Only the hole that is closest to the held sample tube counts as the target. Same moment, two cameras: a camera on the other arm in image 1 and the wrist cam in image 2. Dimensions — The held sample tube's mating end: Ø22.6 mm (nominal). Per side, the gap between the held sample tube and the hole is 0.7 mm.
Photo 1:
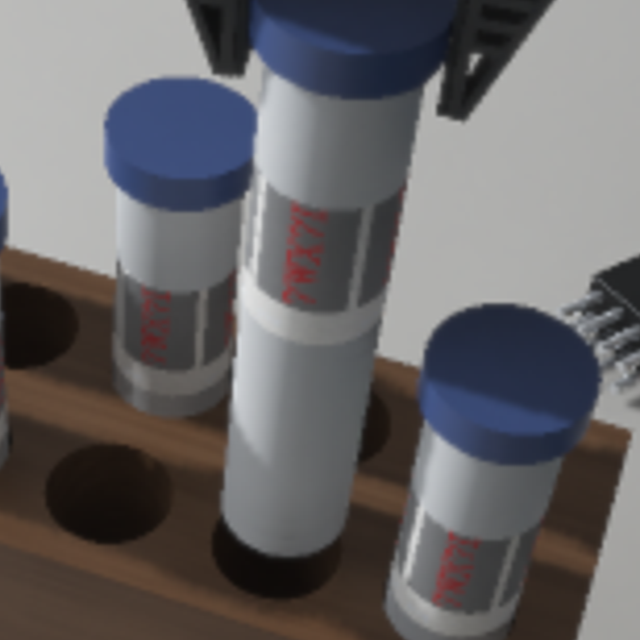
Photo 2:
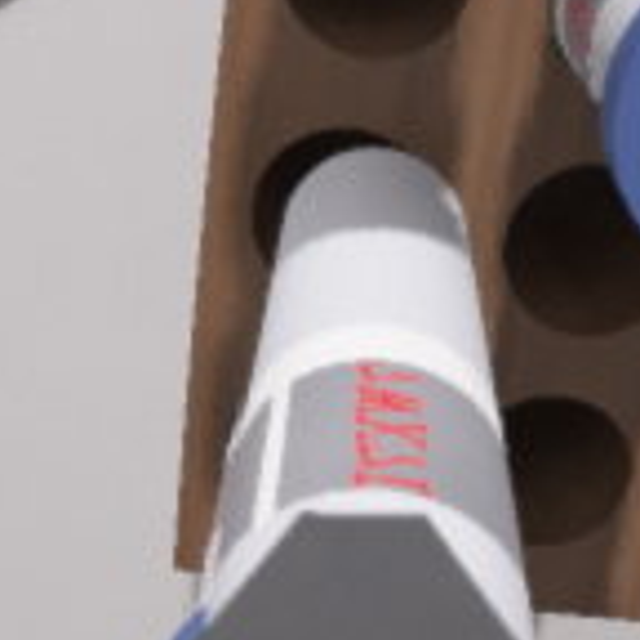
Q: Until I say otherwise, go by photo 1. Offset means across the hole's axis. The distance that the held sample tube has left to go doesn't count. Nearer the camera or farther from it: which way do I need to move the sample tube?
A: Nearer the camera.

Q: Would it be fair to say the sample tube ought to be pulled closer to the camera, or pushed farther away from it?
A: pulled
